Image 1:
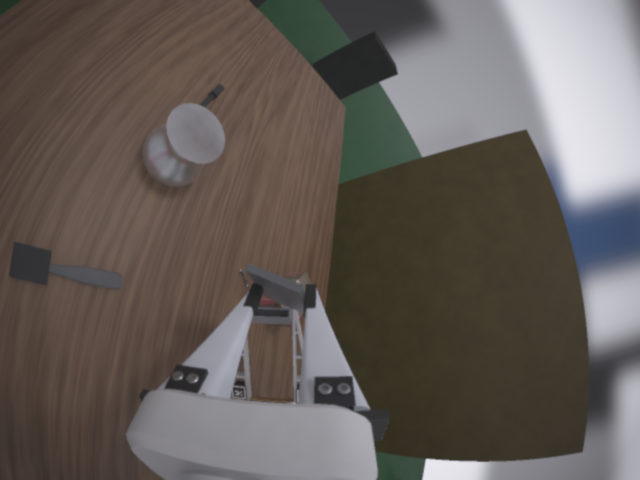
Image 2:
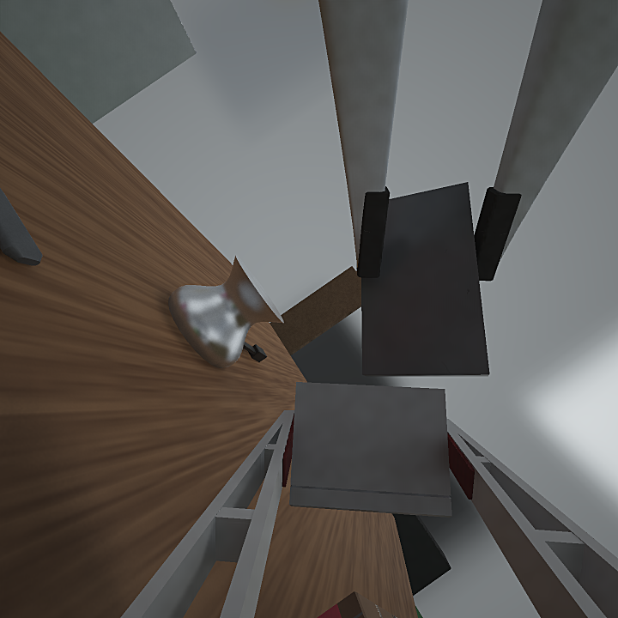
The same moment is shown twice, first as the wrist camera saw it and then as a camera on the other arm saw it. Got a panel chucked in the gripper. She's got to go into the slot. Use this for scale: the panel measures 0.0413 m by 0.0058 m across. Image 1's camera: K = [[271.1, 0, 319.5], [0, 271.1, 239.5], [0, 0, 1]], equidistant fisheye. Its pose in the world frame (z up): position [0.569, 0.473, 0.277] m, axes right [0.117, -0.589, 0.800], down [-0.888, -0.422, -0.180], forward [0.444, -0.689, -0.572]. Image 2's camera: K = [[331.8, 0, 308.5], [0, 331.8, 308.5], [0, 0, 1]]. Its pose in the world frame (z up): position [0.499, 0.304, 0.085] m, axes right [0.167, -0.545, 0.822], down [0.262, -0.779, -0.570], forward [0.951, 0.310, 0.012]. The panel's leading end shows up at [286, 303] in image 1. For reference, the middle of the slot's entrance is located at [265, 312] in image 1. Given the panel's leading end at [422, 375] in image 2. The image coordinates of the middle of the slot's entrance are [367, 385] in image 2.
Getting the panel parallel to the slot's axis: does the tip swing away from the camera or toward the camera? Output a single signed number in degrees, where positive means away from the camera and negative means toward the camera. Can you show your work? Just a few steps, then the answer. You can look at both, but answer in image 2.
Tip at [422, 375]
50 mm back along its center line: [414, 245]
If it were straight, that would be at [417, 244]
The difference has a component of 0.4 px away from the camera
At about 1.15 px/mm, that's 0.4 / 1.15 = 0.3 mm
Its rear end leans asin(0.3 / 50) = 0° that way
Final answer: 0
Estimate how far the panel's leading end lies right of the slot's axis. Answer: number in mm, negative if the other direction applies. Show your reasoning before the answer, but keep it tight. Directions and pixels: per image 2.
Tip at [422, 375], slot at [367, 385]
Gap along the axis ≈ 4.7 mm
Pushed straight in, it lands at [422, 389]
Its miss has a component of 55.2 px right
Scale that way ≈ 3.1 px/mm
Offset = 55.2 / 3.1 = 17.8 mm
Final answer: 17.8
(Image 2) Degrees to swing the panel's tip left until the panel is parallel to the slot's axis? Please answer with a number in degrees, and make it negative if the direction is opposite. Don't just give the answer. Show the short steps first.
Tip at [422, 375]
50 mm back along its center line: [414, 245]
If it were straight, that would be at [417, 244]
The difference has a component of 2.6 px left
At about 2.71 px/mm, that's 2.6 / 2.71 = 1.0 mm
Its rear end leans asin(1.0 / 50) = 1° that way, so its tip points right
Final answer: 1
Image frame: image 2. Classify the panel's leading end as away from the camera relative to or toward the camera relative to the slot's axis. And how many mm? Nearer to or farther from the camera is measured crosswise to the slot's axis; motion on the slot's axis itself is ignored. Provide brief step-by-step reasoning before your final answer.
Image 2: tip at [422, 375], slot at [367, 385]
Image 1: tip at [286, 303], slot at [265, 312]
Let g be the gap along the axis, d the offset away from image 2's camera, and s the offset to the right in image 2
s ≈ 17.8 mm
In image 2 it looks 4.3 mm out along the axis: 1.0 g - 0.04 d = 4.3
In image 1 it looks 20.0 mm across the axis (right is positive): 0.85 d + 0.53 s = 20.0
Solving: g = 4.8 mm, d = 12.4 mm
Final answer: away, 12.4 mm
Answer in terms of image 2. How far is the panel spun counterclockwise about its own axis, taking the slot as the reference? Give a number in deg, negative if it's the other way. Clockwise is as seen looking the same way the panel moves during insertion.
-22
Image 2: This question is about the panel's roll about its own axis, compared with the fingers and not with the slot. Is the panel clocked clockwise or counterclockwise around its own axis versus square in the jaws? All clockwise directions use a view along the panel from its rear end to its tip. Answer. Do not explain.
clockwise
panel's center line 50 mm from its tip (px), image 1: [277, 286]
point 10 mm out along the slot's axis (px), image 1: [263, 310]
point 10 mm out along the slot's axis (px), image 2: [367, 354]
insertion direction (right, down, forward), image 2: [-0.05, 0.97, -0.26]
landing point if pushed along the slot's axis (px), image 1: [287, 304]
